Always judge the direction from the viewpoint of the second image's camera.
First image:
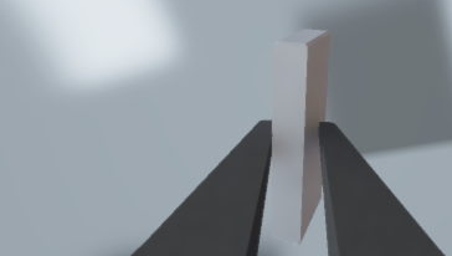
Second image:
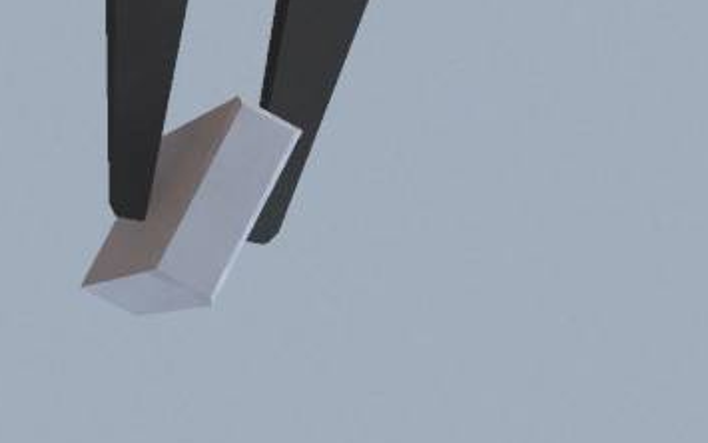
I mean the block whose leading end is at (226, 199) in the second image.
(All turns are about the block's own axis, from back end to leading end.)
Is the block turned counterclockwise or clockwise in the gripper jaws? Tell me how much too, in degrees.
clockwise, 17 deg
